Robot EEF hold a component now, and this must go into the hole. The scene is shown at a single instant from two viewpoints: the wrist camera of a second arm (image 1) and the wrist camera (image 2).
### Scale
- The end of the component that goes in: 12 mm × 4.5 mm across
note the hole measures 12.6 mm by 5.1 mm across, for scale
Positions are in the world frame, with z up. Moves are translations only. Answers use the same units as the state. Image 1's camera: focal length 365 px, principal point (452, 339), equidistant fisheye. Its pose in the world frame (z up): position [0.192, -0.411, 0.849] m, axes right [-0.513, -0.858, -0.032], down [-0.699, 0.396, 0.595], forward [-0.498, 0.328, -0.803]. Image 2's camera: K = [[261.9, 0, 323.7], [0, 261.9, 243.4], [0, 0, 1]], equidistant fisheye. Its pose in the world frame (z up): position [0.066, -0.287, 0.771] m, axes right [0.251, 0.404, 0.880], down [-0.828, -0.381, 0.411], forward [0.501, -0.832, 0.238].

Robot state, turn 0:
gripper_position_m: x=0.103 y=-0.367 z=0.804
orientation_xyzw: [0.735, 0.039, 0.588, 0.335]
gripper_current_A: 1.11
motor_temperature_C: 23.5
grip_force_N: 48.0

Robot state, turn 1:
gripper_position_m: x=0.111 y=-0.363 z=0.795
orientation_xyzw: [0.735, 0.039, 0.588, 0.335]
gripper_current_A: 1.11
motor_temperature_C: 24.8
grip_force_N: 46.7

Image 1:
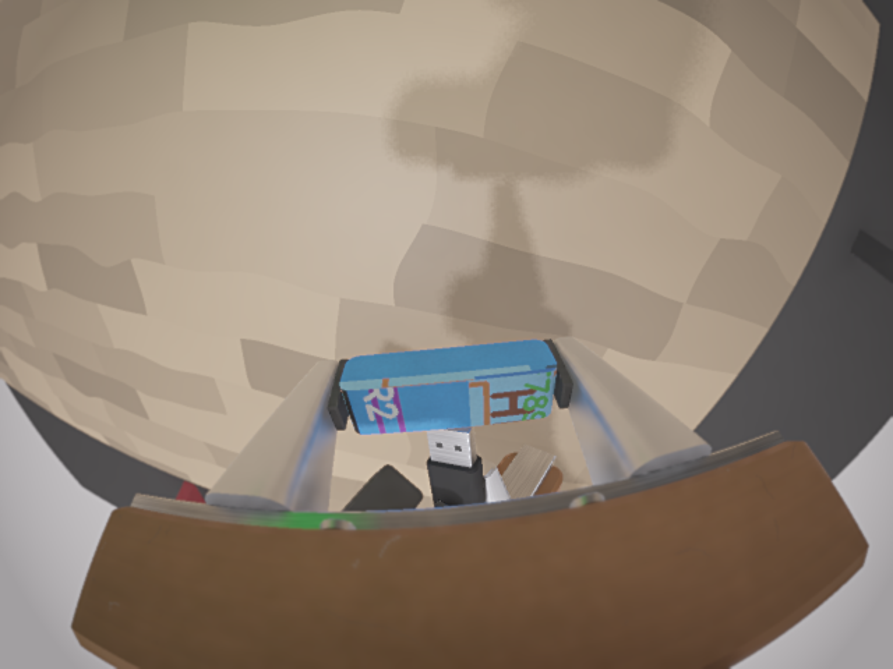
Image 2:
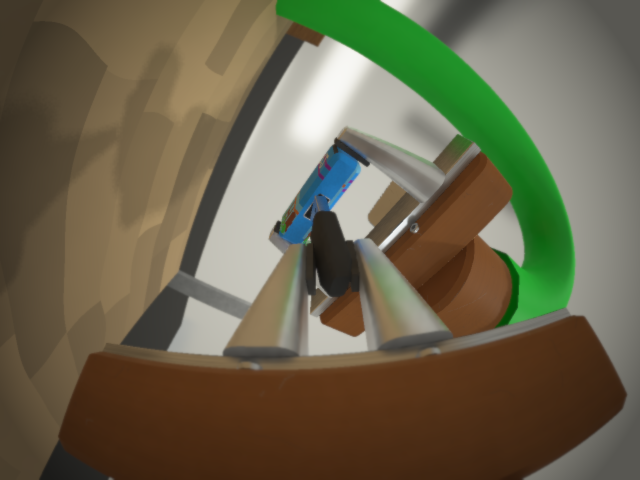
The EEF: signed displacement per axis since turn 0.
x=0.008 y=0.004 z=-0.009
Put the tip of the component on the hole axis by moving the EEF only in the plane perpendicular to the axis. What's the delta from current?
x=-0.001 y=-0.002 z=0.001
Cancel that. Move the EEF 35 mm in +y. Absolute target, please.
x=0.111 y=-0.328 z=0.795
